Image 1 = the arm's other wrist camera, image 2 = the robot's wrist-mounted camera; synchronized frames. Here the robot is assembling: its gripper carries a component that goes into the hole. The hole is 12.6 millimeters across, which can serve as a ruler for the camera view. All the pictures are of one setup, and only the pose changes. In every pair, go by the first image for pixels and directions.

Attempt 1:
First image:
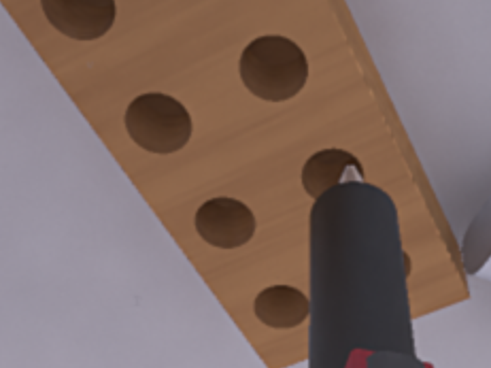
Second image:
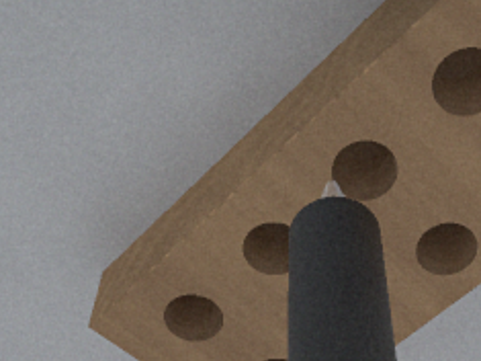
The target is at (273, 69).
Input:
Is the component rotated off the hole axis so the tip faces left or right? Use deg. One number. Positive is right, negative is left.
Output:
0.0
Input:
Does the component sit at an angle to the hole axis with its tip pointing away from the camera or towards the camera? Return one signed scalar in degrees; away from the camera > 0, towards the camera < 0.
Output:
0.0
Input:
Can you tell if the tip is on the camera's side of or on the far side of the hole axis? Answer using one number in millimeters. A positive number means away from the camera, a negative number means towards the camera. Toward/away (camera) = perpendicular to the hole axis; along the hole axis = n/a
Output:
16.3
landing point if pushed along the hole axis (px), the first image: (349, 150)
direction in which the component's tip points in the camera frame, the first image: [-0.04, -0.68, 0.74]
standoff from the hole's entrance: 7.4 mm

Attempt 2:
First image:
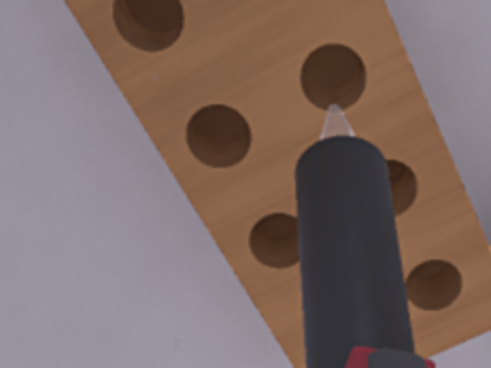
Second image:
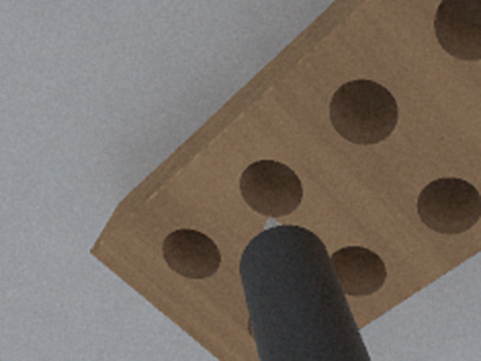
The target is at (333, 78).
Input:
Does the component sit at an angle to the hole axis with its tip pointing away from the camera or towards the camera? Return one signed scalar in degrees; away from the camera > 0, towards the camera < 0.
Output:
-19.9
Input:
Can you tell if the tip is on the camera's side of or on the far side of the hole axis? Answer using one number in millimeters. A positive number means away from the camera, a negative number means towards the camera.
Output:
2.1
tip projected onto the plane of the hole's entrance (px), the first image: (330, 90)
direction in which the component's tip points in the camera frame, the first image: [-0.08, -0.80, 0.60]
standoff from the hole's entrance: 12.0 mm
